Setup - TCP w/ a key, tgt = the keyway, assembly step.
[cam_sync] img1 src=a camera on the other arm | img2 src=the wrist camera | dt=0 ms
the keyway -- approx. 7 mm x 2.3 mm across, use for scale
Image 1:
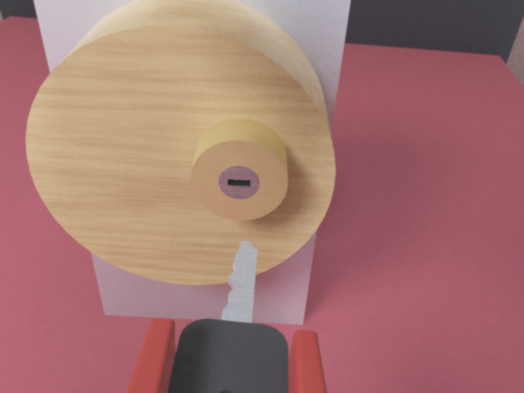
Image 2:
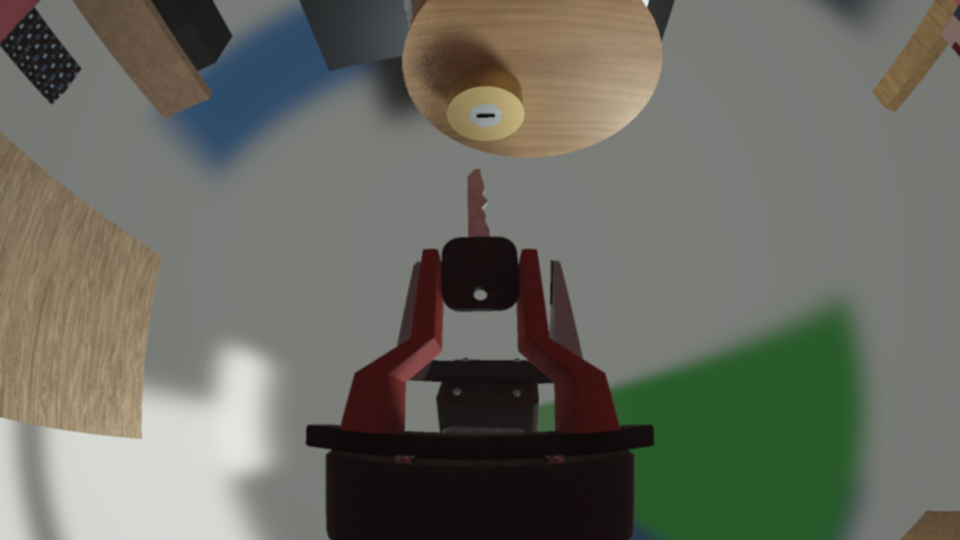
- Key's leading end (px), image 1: (244, 243)
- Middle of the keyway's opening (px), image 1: (239, 182)
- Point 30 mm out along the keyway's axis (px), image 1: (232, 249)
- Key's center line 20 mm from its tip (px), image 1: (238, 303)
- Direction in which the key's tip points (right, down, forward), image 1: [0.06, -0.60, 0.80]
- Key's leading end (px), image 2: (477, 170)
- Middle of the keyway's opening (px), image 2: (485, 115)
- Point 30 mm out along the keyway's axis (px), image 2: (486, 176)
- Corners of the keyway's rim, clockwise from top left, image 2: (476, 113), (494, 113), (494, 117), (476, 118)
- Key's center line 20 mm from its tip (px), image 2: (478, 220)
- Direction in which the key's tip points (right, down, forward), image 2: [-0.02, -0.92, 0.38]
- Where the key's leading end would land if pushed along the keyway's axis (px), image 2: (477, 115)
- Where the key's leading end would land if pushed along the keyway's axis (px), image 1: (249, 183)
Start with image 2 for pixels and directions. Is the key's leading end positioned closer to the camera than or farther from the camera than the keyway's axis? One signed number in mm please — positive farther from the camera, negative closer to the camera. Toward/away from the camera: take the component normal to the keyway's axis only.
0
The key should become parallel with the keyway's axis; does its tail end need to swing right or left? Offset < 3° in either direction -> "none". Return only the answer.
none
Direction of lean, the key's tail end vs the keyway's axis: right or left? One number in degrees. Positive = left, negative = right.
-1
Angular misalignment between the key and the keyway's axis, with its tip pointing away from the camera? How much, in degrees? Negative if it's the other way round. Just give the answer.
0
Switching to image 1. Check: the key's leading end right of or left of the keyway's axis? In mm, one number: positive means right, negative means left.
3
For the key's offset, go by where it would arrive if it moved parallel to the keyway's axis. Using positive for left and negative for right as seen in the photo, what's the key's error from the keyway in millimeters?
-3 mm
